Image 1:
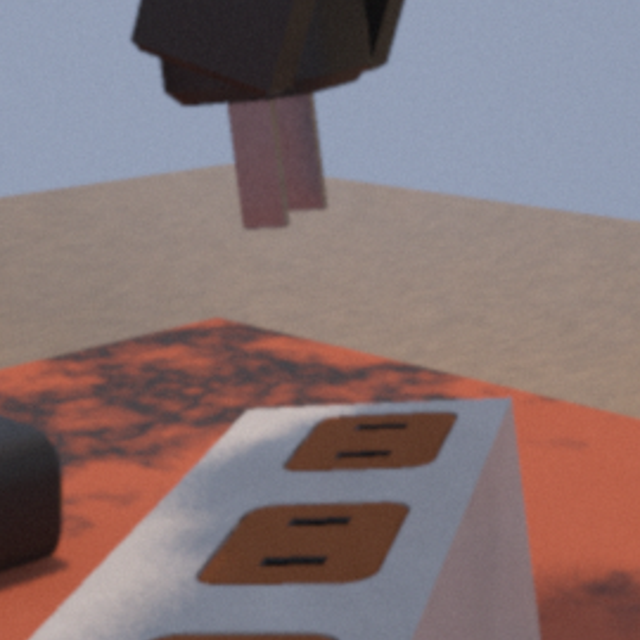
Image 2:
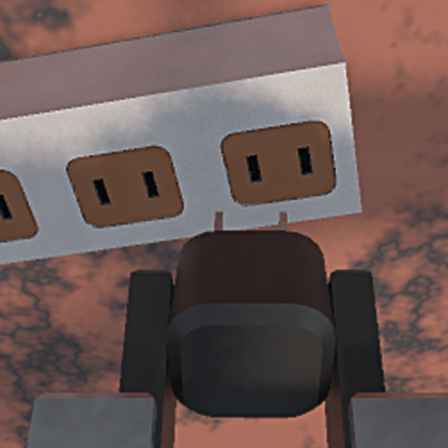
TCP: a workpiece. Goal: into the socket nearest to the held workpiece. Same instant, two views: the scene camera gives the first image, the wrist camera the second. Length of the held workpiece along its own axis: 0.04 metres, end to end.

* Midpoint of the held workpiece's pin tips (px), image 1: [286, 219]
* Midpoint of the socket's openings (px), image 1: [372, 439]
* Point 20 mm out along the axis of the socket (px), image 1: [355, 300]
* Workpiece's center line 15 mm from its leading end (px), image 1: [272, 111]
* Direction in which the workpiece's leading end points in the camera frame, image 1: [0.13, 0.99, 0.08]
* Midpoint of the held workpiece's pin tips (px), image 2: [250, 223]
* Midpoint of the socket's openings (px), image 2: [279, 165]
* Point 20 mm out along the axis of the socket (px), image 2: [282, 210]
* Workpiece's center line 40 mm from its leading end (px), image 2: [250, 371]
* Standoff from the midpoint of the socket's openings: 33.2 mm
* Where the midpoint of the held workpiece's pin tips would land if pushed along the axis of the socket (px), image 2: [250, 145]
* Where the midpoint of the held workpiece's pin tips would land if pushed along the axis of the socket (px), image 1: [316, 454]
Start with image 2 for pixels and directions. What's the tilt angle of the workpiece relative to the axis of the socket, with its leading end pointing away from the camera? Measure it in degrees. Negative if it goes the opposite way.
0
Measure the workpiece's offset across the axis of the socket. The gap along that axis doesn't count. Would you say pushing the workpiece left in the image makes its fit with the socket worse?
Yes
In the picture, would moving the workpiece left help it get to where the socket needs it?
No
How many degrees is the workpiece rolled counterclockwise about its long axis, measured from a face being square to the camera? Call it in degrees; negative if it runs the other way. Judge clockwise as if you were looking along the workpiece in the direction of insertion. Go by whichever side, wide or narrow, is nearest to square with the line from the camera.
0
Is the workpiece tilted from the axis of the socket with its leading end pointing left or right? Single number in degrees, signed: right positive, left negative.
0
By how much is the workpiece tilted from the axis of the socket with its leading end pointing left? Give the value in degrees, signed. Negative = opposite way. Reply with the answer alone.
0
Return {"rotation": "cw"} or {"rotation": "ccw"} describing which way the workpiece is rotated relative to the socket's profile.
{"rotation": "cw"}
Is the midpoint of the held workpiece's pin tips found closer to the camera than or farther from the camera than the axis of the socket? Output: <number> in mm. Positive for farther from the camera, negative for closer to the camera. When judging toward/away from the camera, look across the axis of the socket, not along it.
-5.8
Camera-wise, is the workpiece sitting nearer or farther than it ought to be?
nearer
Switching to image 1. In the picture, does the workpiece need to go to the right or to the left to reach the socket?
It needs to go to the right.
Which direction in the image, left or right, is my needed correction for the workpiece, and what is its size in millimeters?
Right, 8.0 mm
